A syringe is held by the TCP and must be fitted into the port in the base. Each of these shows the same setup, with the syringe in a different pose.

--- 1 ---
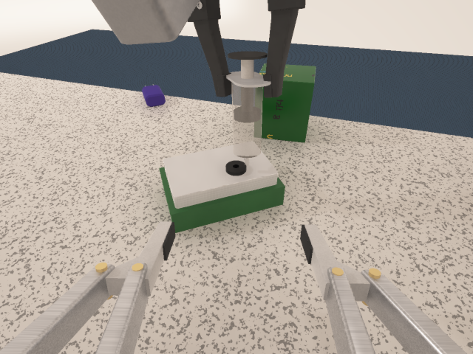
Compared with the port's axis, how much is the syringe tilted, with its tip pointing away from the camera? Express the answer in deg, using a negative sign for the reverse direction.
-7
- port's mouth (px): (236, 166)

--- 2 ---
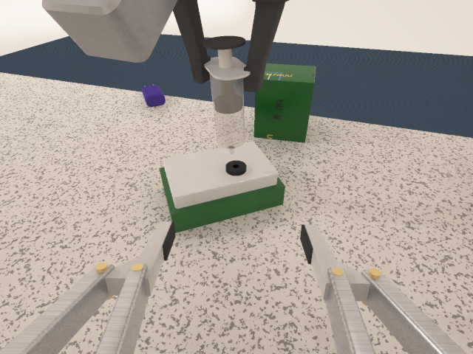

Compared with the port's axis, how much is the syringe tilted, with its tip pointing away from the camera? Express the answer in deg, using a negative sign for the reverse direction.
1
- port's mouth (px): (236, 166)

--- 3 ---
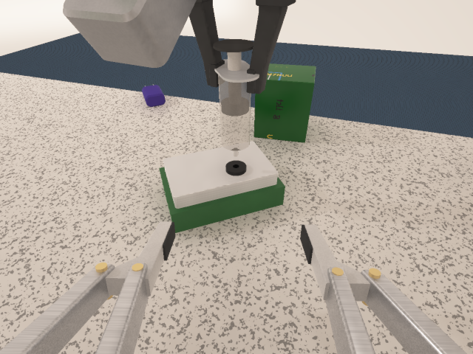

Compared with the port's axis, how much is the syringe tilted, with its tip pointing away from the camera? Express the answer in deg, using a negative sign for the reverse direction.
0
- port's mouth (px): (236, 166)

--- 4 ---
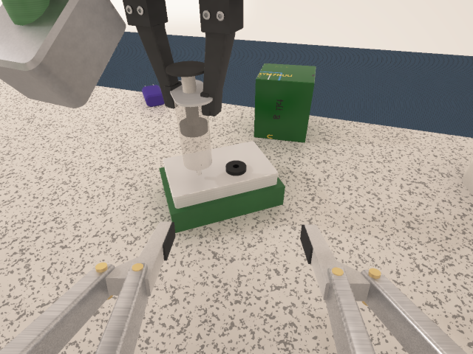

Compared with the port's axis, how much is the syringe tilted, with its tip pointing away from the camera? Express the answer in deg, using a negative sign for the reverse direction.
0
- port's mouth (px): (236, 166)
